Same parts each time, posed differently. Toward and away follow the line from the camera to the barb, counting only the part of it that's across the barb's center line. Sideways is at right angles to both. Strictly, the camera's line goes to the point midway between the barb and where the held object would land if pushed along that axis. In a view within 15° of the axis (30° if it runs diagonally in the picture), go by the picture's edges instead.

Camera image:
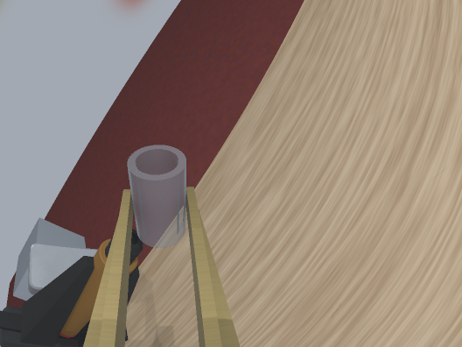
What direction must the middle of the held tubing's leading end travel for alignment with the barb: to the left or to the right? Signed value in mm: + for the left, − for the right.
8.1
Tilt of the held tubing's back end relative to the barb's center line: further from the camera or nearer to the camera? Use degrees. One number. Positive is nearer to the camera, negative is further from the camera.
15

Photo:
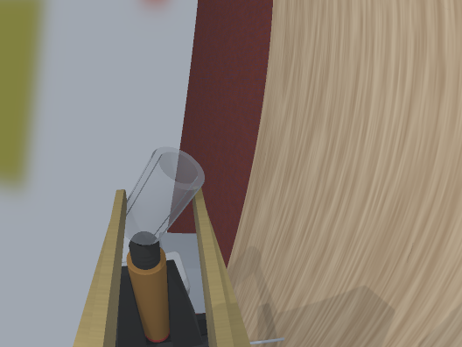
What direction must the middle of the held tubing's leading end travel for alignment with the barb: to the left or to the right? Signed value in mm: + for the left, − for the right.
-0.3
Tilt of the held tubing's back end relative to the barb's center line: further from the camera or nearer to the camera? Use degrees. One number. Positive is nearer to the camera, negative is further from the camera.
9

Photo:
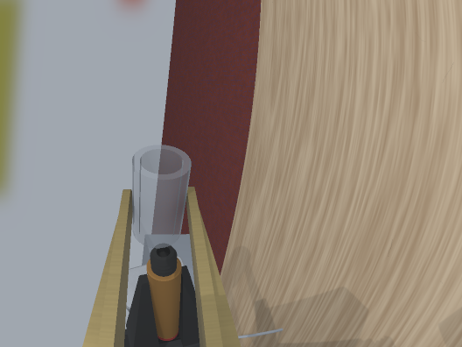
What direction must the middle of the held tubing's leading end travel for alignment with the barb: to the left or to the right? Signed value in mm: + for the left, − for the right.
-2.4
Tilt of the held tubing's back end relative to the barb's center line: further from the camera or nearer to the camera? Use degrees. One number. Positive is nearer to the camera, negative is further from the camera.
0

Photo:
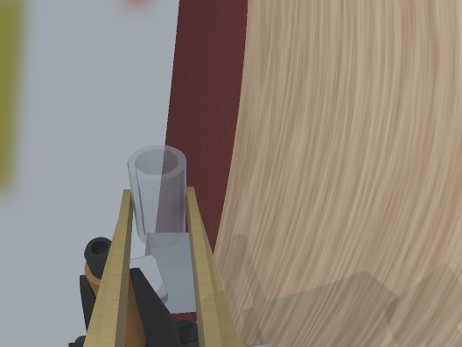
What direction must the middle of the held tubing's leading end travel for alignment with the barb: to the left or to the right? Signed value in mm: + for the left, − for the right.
25.9
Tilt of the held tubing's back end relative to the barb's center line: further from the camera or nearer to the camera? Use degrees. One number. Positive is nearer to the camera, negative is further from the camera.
0

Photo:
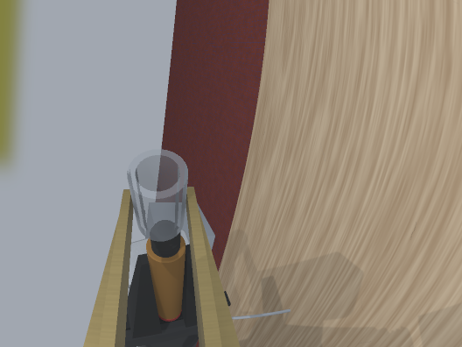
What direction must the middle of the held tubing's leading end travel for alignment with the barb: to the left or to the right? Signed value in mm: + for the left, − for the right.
-1.7
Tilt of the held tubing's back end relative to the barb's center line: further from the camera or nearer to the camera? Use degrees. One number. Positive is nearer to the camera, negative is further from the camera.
9

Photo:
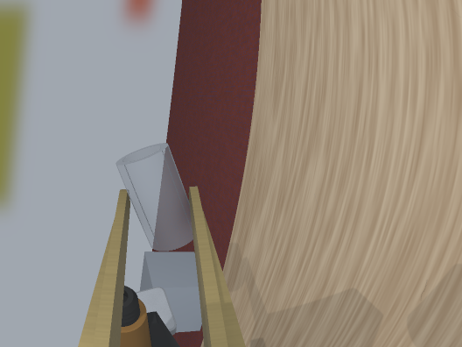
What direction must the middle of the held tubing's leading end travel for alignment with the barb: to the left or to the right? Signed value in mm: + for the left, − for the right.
23.3
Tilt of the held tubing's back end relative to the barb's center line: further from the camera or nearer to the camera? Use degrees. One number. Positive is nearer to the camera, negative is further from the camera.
-20

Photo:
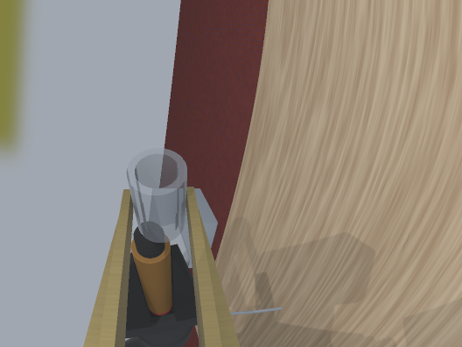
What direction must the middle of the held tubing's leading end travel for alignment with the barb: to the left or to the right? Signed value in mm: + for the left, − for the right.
6.0
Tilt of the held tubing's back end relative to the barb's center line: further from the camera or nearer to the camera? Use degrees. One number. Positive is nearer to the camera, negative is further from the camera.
4

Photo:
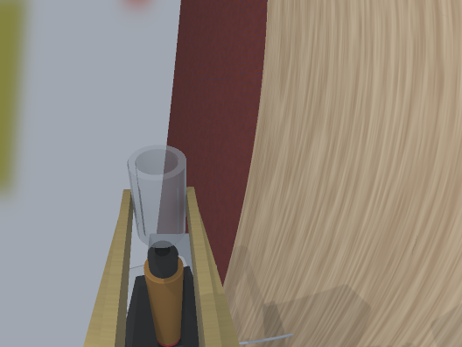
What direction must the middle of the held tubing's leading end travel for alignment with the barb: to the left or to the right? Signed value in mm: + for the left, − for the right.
0.0
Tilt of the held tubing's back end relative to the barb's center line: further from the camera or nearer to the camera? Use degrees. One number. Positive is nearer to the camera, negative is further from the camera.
0
